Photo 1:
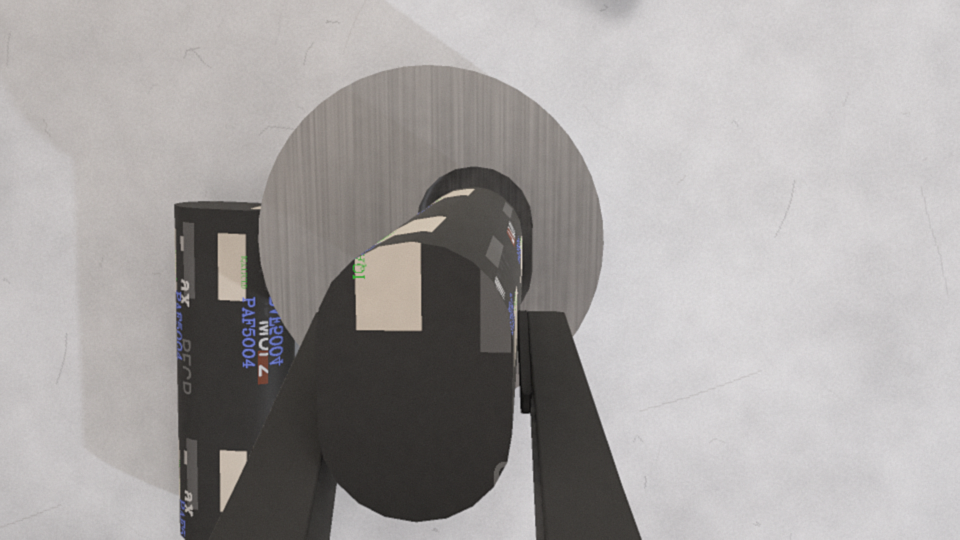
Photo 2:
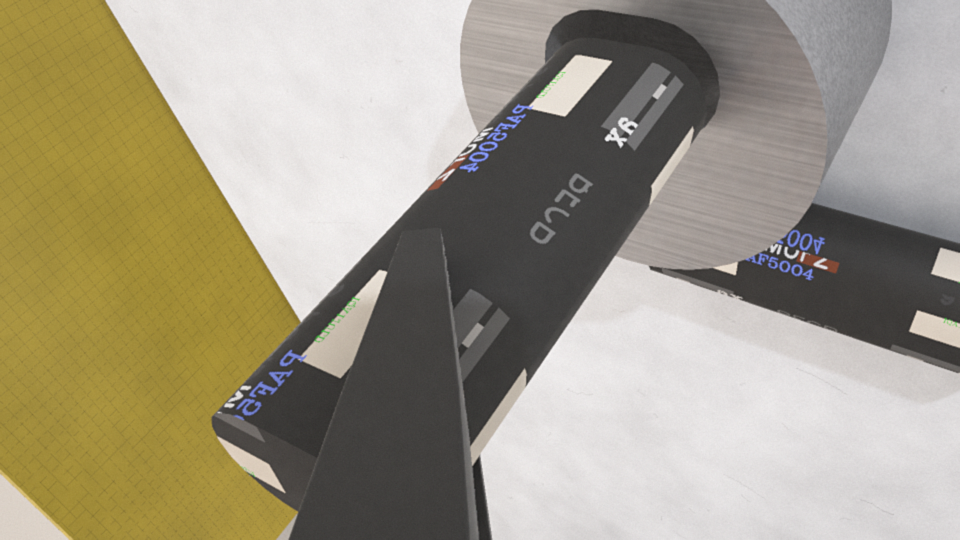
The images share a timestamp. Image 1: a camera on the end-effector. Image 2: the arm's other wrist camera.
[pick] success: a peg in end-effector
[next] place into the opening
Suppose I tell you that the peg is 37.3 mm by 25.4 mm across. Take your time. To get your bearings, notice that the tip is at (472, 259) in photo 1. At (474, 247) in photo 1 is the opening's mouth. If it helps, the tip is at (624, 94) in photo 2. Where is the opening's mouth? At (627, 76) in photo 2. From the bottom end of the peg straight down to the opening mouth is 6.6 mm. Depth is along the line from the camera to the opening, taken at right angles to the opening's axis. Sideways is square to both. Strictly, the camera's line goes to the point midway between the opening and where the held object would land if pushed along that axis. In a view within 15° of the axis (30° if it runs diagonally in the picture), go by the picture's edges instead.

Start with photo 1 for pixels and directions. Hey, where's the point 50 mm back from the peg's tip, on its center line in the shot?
(454, 297)
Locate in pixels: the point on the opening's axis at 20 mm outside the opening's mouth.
(469, 258)
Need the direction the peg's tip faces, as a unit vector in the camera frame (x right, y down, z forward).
[0.06, -0.16, 0.99]
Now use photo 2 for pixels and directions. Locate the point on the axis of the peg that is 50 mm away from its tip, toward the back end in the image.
(508, 237)
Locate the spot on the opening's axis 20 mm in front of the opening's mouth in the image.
(587, 125)
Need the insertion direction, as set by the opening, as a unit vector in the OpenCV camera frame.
[0.52, -0.64, 0.56]
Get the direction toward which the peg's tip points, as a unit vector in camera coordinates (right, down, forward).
[0.52, -0.65, 0.56]
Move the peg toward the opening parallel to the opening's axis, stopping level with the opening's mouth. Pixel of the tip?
(637, 78)
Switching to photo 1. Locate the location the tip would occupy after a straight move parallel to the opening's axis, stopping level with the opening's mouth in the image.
(474, 255)
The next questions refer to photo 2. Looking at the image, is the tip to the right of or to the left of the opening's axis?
Right
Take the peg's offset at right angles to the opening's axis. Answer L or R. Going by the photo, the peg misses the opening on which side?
R
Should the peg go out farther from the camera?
Yes
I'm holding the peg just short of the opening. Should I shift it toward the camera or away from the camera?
I should shift it away from the camera.
